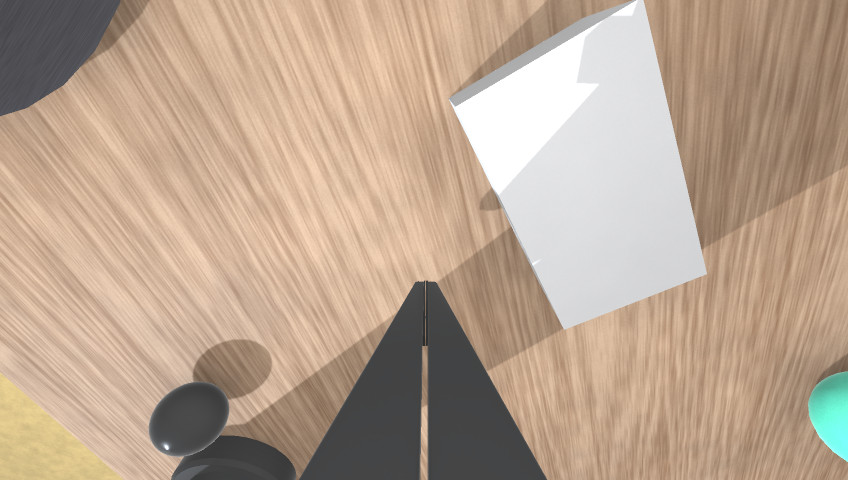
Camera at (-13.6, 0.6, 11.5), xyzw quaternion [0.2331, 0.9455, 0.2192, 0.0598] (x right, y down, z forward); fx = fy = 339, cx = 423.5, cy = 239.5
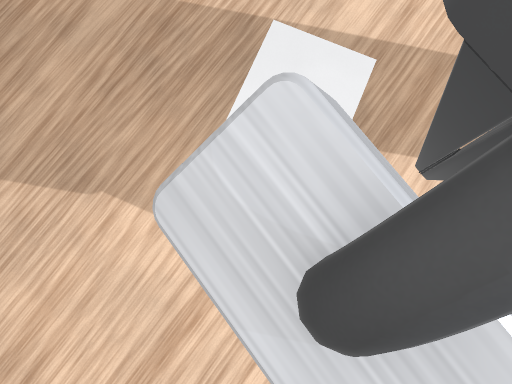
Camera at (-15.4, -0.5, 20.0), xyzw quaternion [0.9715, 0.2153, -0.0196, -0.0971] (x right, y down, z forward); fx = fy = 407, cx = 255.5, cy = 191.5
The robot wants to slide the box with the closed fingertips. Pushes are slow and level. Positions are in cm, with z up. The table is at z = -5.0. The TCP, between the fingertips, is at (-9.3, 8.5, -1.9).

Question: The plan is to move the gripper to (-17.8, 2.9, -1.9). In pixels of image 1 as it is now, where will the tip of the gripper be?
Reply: (564, 75)

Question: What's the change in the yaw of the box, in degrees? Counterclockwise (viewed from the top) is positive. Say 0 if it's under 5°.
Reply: -36

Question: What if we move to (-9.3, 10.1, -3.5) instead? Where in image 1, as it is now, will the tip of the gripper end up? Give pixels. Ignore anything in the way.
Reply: (440, 290)
